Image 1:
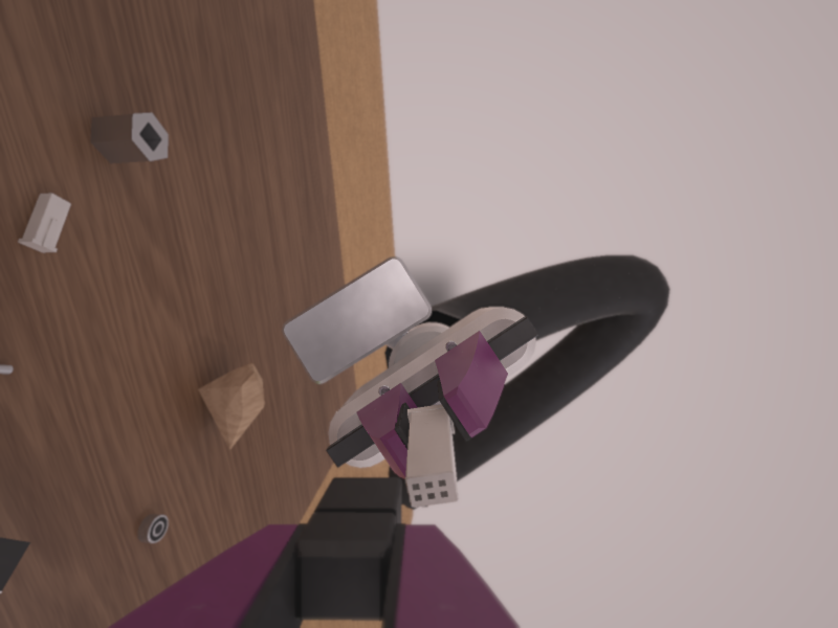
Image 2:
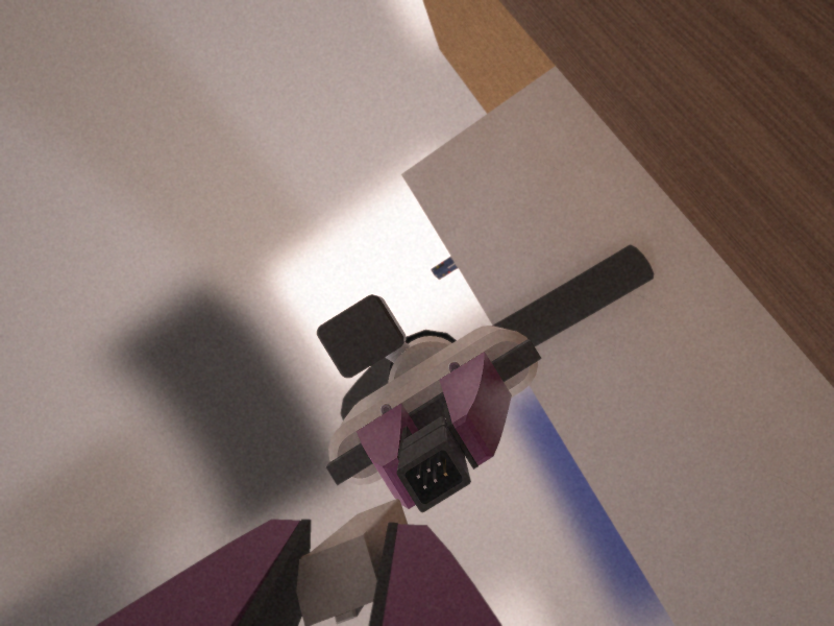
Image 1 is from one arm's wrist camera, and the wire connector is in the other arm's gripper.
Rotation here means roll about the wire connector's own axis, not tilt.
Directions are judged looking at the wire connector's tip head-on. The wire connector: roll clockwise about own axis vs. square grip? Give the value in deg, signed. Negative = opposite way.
23
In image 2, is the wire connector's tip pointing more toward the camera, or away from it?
away
